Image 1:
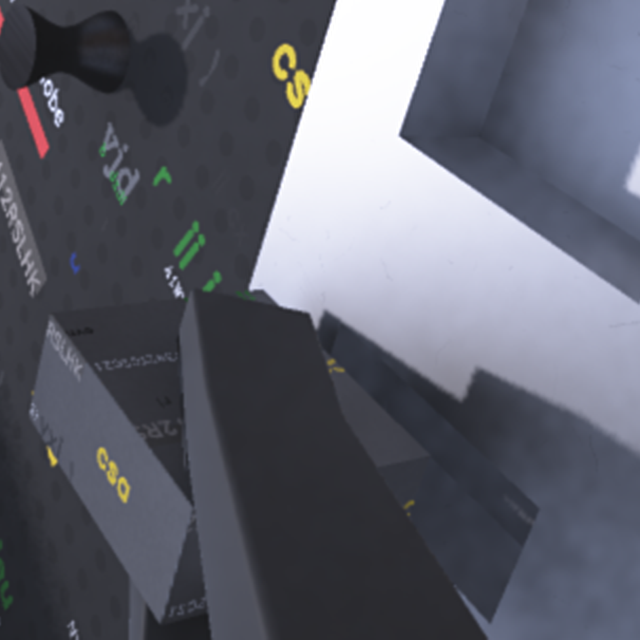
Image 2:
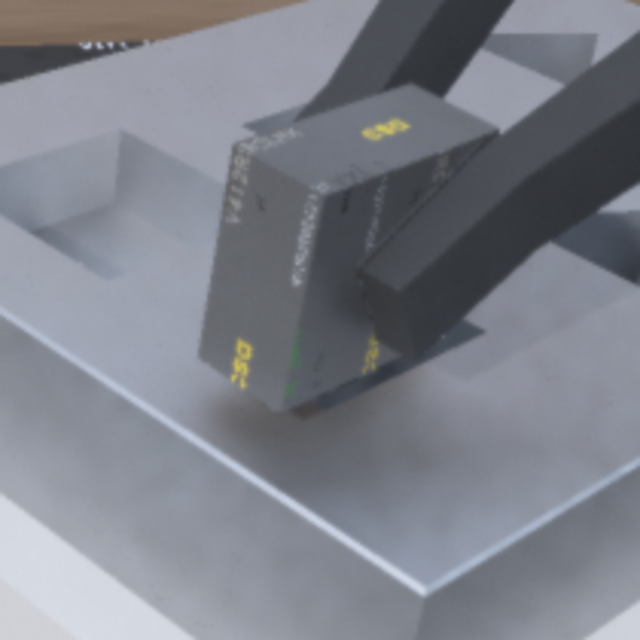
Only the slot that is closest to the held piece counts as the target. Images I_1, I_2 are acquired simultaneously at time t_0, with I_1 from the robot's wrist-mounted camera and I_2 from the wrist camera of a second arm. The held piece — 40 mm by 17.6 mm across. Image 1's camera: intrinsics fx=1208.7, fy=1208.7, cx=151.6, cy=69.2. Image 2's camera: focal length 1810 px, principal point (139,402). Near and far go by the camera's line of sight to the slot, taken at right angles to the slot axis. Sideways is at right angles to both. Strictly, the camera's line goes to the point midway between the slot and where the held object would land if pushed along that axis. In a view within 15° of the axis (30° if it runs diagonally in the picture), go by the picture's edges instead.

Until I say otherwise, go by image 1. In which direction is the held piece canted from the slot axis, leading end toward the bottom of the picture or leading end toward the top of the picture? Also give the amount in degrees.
1 deg up
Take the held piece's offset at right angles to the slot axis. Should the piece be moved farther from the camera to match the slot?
No
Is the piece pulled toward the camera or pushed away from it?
pushed
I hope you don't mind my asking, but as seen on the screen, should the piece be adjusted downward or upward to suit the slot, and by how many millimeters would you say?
Downward, 8.1 mm
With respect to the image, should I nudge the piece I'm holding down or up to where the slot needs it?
down
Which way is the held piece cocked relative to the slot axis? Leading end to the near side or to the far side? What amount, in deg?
2 deg to the near side
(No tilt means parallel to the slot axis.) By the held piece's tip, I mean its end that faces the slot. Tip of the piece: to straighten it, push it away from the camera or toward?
Away
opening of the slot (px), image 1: (410,461)
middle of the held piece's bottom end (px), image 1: (323,415)
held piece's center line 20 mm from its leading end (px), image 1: (209,436)
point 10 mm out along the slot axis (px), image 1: (355,471)
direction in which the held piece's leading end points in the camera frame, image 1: [0.86, 0.00, 0.52]
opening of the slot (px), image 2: (367,344)
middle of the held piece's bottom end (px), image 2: (325,346)
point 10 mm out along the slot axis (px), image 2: (377,291)
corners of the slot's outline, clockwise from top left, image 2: (241,357), (403,286), (487,332), (327,410)
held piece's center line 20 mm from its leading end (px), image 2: (349,235)
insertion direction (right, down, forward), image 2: [-0.09, 0.83, 0.55]
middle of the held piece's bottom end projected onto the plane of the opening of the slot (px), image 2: (320,373)
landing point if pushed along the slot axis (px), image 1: (350,411)
